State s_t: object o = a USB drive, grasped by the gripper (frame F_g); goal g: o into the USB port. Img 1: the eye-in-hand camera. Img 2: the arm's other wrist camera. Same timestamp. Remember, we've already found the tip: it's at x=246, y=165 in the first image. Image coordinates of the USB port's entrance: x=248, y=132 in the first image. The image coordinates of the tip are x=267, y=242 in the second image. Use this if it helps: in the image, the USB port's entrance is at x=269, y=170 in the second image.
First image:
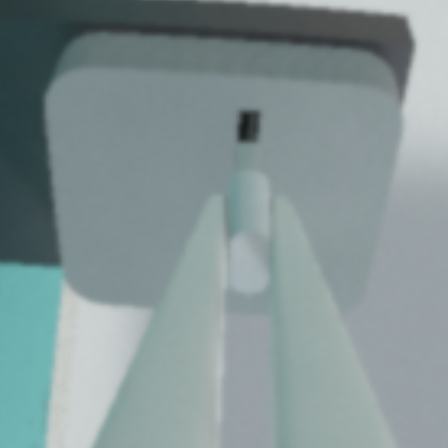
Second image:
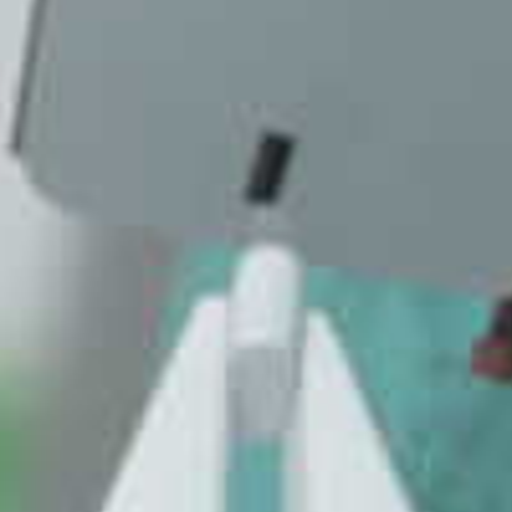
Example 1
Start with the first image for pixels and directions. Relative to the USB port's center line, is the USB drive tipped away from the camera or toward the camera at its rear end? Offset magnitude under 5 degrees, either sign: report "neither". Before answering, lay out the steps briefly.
If it were straight, the USB drive would be seen about 38° from end-on
It's seen about 38° from end-on
Its rear end leans 38 - 38 = 0°
Answer: neither
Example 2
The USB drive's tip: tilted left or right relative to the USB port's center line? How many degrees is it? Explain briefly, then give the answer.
Tip at x=246, y=165
20 mm back along its center line: x=248, y=230
If it were straight, that would be at x=244, y=230
The difference has a component of 3.8 px right
At about 5.24 px/mm, that's 3.8 / 5.24 = 0.7 mm
Its rear end leans asin(0.7 / 20) = 2° that way, so its tip points left
Answer: Left, 2 degrees
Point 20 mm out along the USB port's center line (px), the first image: x=246, y=189
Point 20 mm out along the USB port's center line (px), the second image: x=268, y=258
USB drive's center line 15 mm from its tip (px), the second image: x=262, y=315
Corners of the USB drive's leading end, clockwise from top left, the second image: x=259, y=202, x=293, y=209, x=275, y=280, x=242, y=274
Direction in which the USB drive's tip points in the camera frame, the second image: [0.02, -0.64, 0.77]
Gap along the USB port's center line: 14.2 mm
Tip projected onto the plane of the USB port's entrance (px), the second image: x=268, y=181
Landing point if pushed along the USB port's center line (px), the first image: x=247, y=126
